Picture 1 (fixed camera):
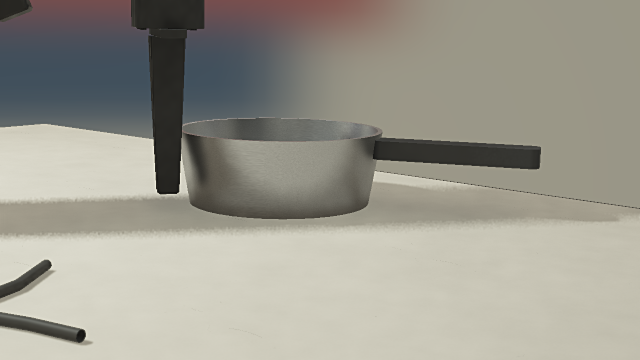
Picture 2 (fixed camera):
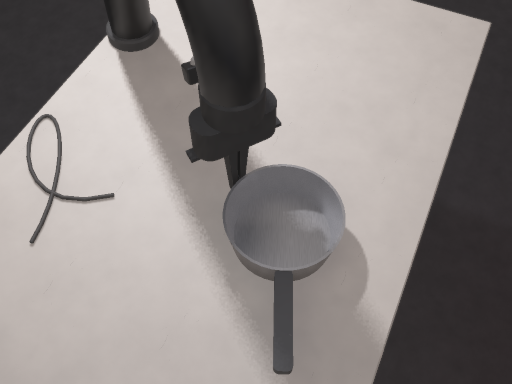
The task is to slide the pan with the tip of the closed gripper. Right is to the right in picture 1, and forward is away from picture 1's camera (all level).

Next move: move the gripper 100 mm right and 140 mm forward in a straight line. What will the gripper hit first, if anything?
The pan
